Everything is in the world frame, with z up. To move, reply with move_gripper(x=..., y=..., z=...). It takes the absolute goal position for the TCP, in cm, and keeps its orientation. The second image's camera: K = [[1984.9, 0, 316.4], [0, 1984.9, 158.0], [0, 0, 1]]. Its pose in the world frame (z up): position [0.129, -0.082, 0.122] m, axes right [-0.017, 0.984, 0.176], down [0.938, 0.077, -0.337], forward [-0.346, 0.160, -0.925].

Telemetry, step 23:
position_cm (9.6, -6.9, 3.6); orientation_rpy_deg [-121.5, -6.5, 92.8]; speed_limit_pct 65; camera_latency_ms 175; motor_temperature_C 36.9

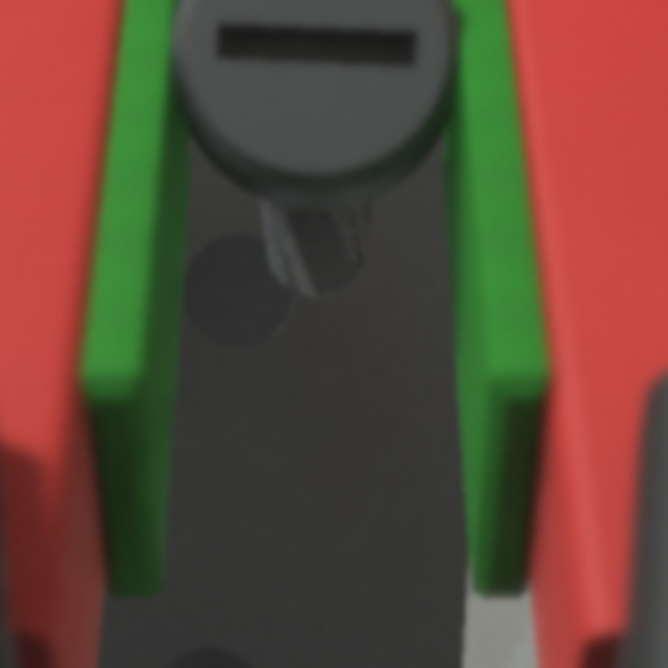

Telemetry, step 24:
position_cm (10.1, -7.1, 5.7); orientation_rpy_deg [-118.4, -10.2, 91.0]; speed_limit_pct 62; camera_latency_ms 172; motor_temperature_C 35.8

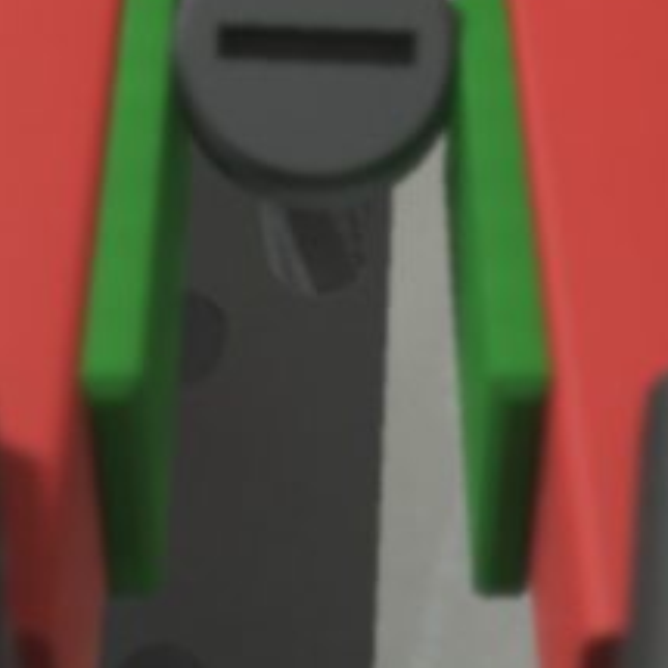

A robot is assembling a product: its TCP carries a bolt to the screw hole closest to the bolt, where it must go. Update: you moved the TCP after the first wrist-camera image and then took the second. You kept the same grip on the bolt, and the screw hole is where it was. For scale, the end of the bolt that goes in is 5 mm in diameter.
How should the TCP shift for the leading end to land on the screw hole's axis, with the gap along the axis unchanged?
move_gripper(x=10.2, y=-7.4, z=5.7)

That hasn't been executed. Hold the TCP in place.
move_gripper(x=10.1, y=-7.1, z=5.7)

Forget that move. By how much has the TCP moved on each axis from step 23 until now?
(0.5, -0.2, 2.1)
